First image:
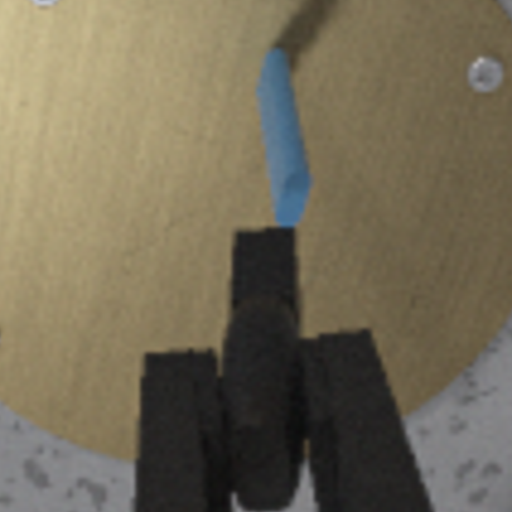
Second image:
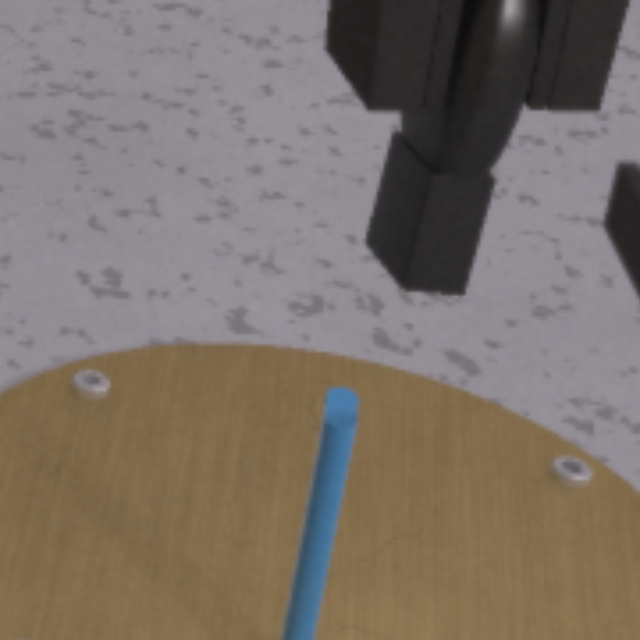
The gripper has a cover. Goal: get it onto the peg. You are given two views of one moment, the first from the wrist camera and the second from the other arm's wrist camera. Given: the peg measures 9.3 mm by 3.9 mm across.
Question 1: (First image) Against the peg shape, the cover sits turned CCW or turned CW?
CCW
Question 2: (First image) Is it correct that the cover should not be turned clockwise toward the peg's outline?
No
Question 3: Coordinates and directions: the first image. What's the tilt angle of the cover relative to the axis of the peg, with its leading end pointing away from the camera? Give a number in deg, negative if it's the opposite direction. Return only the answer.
-6
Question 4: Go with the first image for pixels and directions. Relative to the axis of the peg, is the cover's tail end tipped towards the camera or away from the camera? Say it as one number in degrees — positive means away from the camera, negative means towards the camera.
+6
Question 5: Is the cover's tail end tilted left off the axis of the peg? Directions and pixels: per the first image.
Yes
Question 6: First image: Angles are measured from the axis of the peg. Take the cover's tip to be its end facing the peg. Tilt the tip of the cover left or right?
Left
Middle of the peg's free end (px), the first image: [293, 199]
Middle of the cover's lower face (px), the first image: [268, 268]
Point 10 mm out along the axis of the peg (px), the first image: [299, 234]
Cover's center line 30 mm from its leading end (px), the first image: [262, 423]
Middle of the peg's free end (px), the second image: [341, 407]
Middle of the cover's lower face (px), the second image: [413, 269]
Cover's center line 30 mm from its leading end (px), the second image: [475, 31]
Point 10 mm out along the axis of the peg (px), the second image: [355, 338]
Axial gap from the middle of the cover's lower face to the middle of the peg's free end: 21 mm
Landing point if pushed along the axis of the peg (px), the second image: [383, 414]
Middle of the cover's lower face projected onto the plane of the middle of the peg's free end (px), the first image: [258, 194]
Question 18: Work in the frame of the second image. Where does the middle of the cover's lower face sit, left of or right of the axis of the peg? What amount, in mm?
Right, 5 mm
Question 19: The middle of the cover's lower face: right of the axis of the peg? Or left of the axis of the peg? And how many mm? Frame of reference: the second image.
Right, 5 mm
